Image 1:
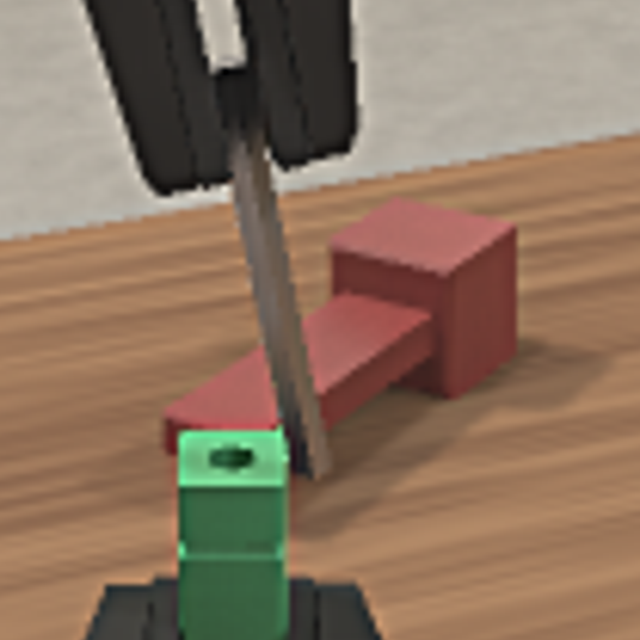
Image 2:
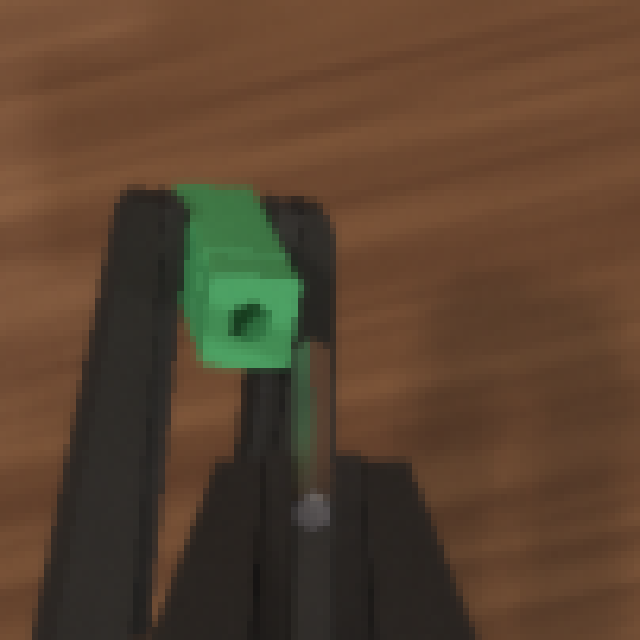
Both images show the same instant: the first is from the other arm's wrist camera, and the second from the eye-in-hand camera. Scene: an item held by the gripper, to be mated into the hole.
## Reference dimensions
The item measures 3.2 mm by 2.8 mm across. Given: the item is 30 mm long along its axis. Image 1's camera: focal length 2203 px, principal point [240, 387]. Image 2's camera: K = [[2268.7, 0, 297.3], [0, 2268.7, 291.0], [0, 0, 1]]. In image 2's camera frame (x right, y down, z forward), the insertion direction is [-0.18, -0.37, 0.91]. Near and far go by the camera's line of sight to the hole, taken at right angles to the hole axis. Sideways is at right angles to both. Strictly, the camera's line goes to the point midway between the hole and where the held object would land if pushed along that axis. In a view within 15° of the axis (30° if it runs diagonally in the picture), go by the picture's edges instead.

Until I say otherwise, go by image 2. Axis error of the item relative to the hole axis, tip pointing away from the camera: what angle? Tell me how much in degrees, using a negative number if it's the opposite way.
6.0
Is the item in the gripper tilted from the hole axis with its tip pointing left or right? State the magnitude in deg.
9.3° right
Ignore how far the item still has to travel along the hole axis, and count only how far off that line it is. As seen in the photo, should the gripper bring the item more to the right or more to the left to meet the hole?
It should bring it more to the left.
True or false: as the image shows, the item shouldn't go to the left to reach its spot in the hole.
False
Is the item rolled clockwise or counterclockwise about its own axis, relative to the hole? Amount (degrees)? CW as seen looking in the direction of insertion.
Unclear from this view: probably between 22.0° clockwise and 21.0° counterclockwise. I'd look again from closer, or from another side.
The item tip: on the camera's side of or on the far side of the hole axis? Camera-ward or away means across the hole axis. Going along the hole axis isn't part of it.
far side
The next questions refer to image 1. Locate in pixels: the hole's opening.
[231, 458]
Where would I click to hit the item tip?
[310, 470]
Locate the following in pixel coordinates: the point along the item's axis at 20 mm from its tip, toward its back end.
[256, 208]
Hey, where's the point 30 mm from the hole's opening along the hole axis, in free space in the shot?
[230, 52]
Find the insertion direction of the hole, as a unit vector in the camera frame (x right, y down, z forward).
[0.00, 0.89, 0.45]
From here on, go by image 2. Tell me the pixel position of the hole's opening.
[250, 322]
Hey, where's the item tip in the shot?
[311, 355]
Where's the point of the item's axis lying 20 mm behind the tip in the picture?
[312, 454]
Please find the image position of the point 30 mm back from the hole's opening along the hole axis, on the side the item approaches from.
[320, 484]
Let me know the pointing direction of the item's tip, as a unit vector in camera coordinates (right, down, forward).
[0.00, -0.35, 0.94]
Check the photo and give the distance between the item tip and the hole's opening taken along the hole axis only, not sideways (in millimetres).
0.4
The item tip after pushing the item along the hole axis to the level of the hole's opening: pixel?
[311, 353]
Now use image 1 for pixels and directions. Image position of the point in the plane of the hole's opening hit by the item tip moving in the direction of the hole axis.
[310, 475]
